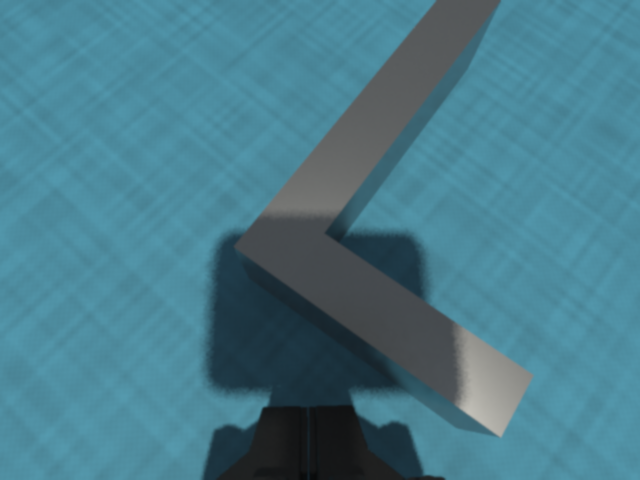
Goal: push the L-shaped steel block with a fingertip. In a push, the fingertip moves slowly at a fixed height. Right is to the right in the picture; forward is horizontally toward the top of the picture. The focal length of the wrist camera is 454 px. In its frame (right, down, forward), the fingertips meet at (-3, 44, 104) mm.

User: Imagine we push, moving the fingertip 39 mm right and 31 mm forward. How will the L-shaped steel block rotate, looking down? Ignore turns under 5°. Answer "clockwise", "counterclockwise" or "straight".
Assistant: counterclockwise
